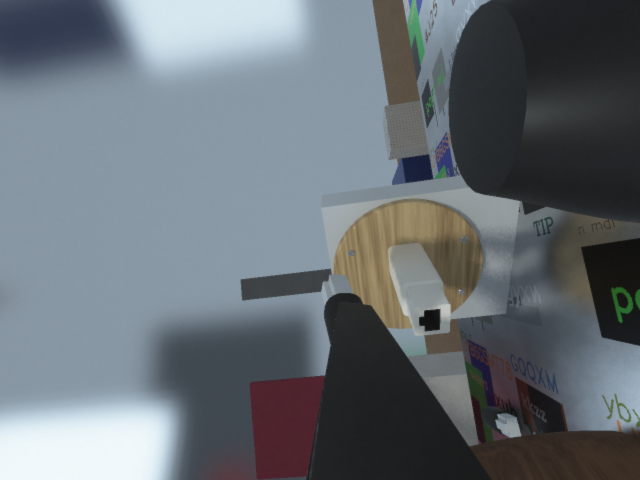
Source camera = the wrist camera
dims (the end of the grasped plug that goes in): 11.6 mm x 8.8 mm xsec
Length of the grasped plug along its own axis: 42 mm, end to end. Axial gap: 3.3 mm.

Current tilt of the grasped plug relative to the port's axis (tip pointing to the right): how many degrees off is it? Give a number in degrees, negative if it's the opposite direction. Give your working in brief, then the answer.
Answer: Tip at (335, 286)
10 mm back along its center line: (340, 301)
If it were straight, that would be at (335, 301)
The difference has a component of 4.3 px to the right
At about 2.62 px/mm, that's 4.3 / 2.62 = 1.6 mm
Its rear end leans asin(1.6 / 10) = 9° that way, so its tip points to the left
=> -9
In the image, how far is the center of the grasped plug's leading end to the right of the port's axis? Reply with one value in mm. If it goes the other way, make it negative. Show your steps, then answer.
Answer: Tip at (335, 286), port at (432, 320)
Gap along the axis ≈ 3.3 mm
Pushed straight in, it lands at (335, 282)
Its miss has a component of 84.3 px to the left
Scale that way ≈ 2.37 px/mm
Offset = 84.3 / 2.37 = 35.6 mm
=> -35.6
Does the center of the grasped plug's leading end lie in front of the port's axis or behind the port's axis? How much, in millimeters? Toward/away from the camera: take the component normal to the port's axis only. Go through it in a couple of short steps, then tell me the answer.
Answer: Tip at (335, 286), port at (432, 320)
Gap along the axis ≈ 3.3 mm
Pushed straight in, it lands at (335, 282)
Its miss has a component of 58.4 px toward the viewer
Scale that way ≈ 1.9 px/mm
Offset = 58.4 / 1.9 = 30.7 mm
=> In front, 30.7 mm
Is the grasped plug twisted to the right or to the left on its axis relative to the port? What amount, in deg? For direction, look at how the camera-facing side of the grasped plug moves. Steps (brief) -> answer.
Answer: Across its tip, its midline runs from (324, 286) to (345, 287)
Matched to the port, that would run from (324, 288) to (345, 284)
So it's rolled about 16° to the right
=> Right, 16°
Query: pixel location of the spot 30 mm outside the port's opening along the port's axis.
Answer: (457, 376)
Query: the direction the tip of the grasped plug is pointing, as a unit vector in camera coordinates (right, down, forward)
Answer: [-0.14, -0.41, 0.90]
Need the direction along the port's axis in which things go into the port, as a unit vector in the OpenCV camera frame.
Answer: [0.02, -0.44, 0.90]
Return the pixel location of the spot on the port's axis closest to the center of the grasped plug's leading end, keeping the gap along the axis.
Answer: (434, 325)
